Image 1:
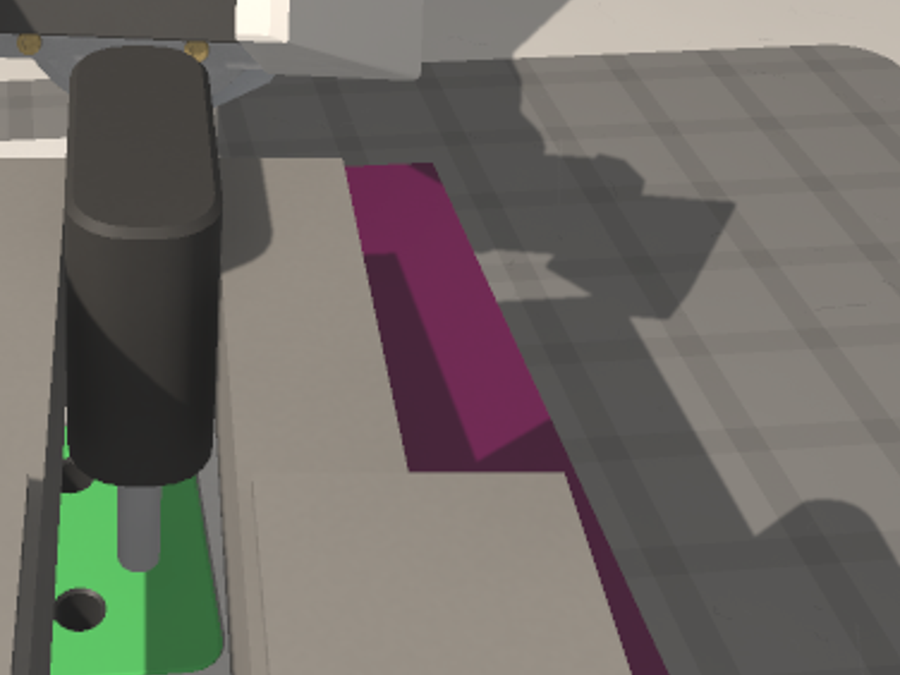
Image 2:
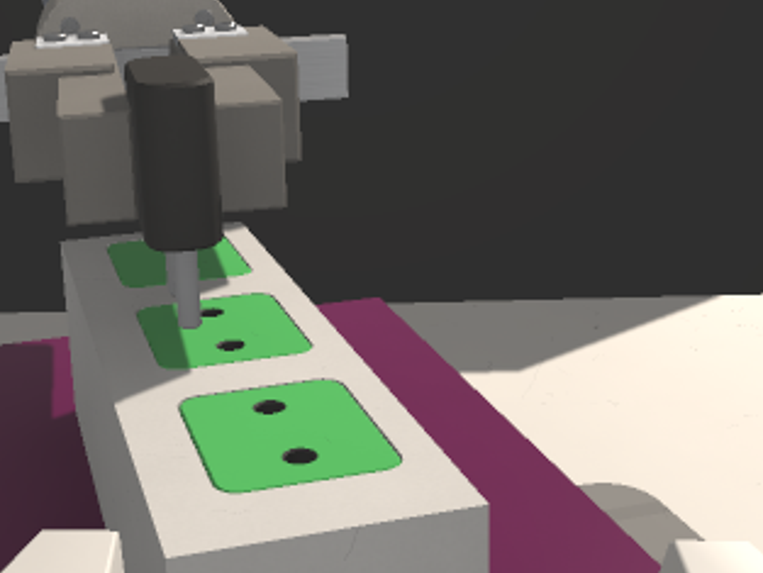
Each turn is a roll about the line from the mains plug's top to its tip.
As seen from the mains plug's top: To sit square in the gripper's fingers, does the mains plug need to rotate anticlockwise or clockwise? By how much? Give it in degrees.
Clockwise, 1.0°
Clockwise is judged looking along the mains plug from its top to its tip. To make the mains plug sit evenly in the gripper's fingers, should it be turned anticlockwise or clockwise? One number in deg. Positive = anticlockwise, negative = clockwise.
-1.0
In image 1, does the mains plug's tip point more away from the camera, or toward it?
Away
